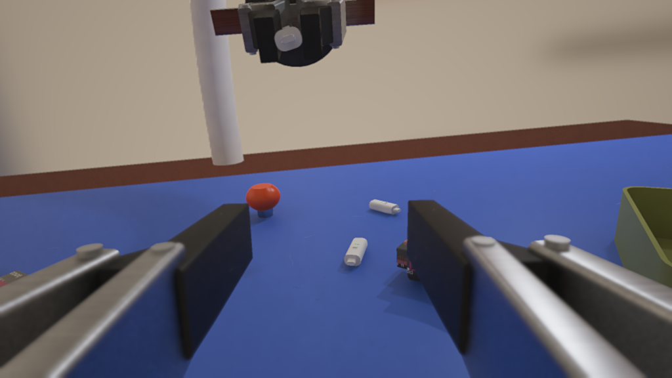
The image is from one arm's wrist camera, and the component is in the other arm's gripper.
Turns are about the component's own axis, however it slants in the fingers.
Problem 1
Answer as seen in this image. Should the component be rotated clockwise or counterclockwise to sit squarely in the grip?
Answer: Clockwise

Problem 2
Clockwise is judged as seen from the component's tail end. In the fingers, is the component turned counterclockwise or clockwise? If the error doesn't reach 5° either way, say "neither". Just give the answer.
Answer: Clockwise

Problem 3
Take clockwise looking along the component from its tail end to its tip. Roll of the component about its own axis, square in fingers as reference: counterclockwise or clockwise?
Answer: Clockwise
